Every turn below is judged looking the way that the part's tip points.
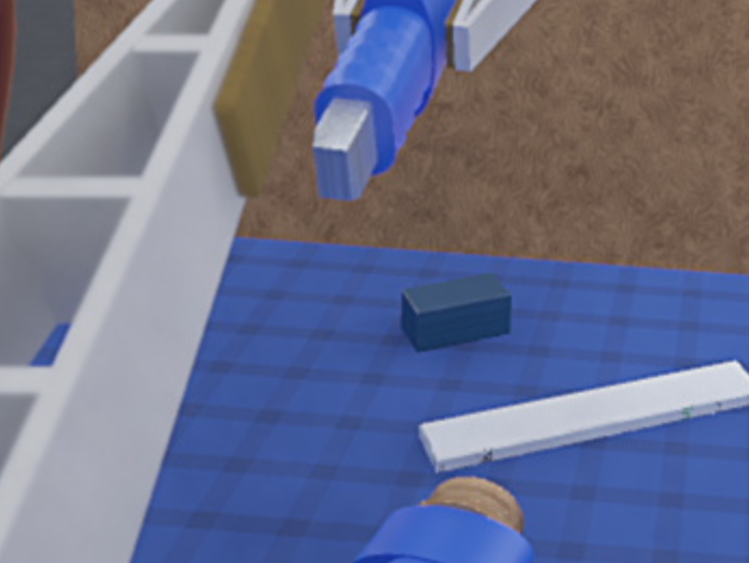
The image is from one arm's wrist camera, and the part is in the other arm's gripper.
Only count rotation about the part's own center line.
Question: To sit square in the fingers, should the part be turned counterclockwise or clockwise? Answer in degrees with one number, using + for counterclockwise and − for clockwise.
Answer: 0
